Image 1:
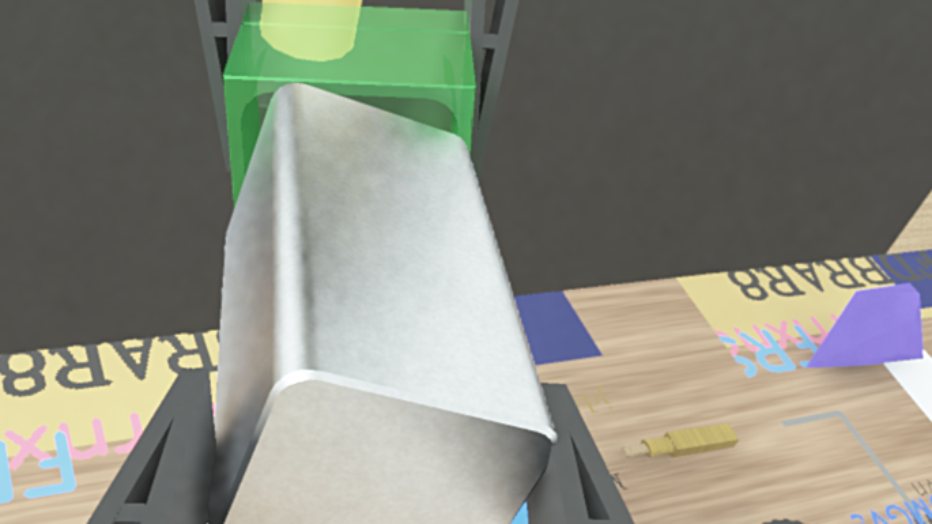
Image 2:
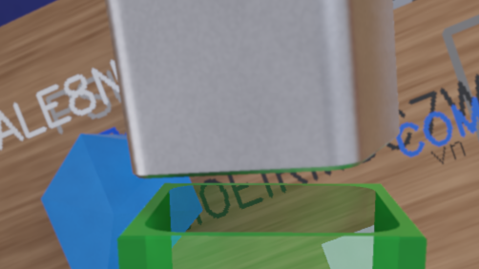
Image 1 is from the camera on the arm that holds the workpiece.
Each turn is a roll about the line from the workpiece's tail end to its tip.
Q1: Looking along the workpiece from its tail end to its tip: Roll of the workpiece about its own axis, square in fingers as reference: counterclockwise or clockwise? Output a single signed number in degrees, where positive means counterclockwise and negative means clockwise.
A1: -18.9
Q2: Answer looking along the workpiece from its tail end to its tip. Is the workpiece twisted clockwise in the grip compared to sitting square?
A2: Yes
